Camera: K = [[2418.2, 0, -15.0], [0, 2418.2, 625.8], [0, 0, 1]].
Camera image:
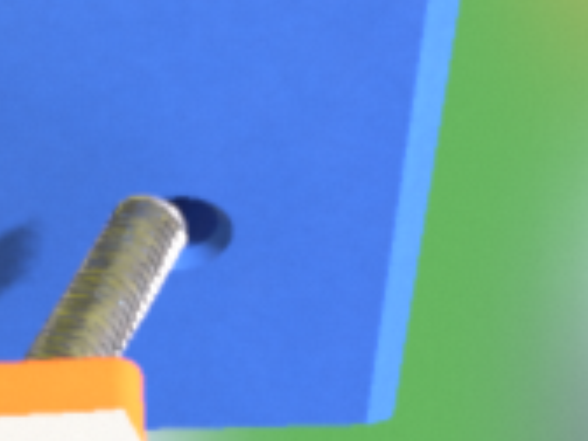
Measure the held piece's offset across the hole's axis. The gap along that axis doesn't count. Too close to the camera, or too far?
Too close.

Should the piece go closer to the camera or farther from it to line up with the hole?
Farther

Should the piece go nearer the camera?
No

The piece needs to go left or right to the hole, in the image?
Right

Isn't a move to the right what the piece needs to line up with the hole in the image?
Yes

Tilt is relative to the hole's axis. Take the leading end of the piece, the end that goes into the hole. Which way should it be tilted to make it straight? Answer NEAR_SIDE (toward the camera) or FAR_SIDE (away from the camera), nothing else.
NEAR_SIDE

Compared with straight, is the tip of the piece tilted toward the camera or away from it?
The tip is tilted 10.5° away from the camera.

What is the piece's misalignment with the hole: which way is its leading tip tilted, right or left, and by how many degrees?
Right, 22.8 degrees
